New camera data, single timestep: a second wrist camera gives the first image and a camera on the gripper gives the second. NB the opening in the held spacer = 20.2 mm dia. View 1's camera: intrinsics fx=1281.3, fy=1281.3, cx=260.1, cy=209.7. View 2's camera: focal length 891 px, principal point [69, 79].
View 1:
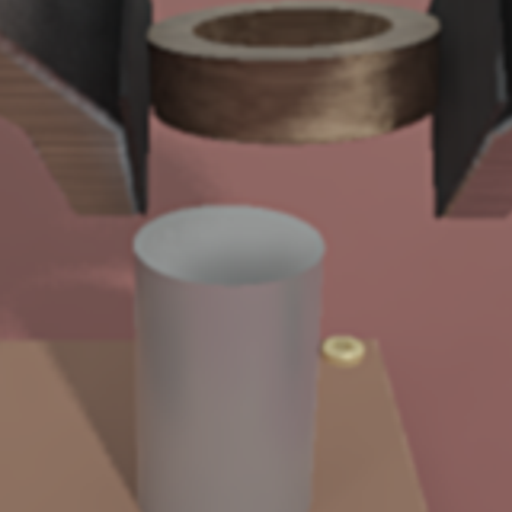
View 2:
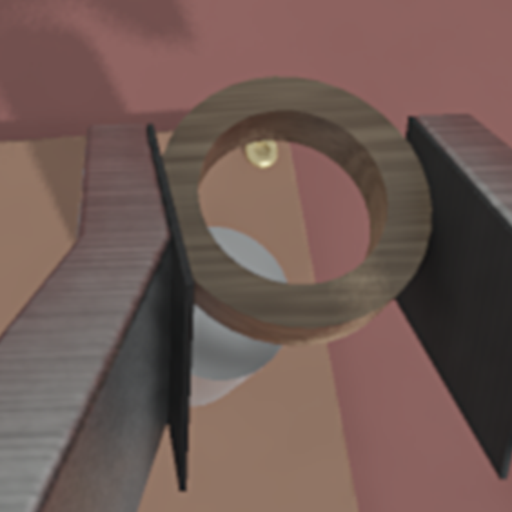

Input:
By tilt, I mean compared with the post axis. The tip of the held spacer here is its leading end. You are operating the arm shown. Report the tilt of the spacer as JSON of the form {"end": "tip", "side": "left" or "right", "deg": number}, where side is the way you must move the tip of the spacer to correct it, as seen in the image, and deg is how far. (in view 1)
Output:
{"end": "tip", "side": "left", "deg": 3}

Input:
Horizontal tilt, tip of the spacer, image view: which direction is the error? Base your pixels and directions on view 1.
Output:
Right

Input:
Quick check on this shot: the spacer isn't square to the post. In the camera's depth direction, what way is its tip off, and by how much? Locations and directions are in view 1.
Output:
Toward the camera, 4°

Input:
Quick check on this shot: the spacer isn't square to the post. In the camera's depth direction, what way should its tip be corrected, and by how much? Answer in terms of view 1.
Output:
Away from the camera, 4°

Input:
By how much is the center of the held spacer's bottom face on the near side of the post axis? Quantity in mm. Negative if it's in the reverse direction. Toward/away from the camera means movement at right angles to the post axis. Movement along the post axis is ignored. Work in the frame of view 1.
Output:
-7

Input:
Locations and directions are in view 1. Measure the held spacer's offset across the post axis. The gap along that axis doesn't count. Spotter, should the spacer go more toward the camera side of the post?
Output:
Yes
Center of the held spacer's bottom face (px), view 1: [294, 105]
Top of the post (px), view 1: [229, 243]
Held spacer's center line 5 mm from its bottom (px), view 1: [293, 57]
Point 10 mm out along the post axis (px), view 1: [231, 150]
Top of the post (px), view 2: [215, 300]
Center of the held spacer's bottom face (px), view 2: [280, 219]
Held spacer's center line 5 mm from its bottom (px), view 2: [287, 203]
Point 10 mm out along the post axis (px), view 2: [228, 282]
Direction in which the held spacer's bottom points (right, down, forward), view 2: [0.06, 0.49, 0.87]
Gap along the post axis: 13 mm
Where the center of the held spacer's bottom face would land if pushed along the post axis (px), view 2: [259, 247]
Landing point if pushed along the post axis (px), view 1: [289, 217]

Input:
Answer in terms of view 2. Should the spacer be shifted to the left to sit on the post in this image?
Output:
Yes

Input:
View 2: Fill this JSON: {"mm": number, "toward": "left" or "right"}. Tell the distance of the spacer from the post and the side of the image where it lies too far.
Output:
{"mm": 6, "toward": "right"}
